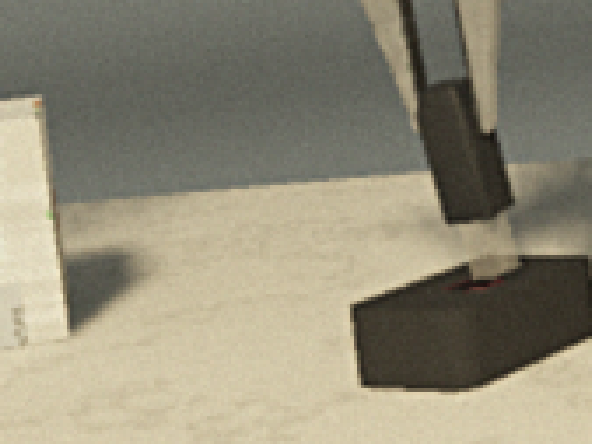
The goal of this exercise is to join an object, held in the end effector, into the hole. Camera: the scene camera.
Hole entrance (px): x=472, y=284
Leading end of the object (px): x=496, y=270
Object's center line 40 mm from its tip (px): x=454, y=118
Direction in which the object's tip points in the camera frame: [0.23, 0.95, 0.20]
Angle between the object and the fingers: 5 deg
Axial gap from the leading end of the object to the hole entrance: 1.2 mm
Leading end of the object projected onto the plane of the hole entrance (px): x=497, y=275
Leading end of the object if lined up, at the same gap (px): x=472, y=279
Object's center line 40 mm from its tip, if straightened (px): x=477, y=112
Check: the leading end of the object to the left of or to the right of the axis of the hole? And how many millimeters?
Right, 6.1 mm
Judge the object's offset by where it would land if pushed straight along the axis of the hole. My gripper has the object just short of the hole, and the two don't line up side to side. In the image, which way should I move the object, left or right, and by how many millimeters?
Left, 6.1 mm
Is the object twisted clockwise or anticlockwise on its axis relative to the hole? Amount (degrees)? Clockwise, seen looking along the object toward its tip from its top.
Hard to tell from this view: probably between 20 deg clockwise and 15 deg anticlockwise. A closer look or another angle would help.
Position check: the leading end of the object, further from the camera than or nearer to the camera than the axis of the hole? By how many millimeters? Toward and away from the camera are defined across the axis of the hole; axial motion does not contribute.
Unclear from this view: probably between 6.0 mm nearer and 13.0 mm further. A closer look or another angle would help.
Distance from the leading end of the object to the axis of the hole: 9.5 mm
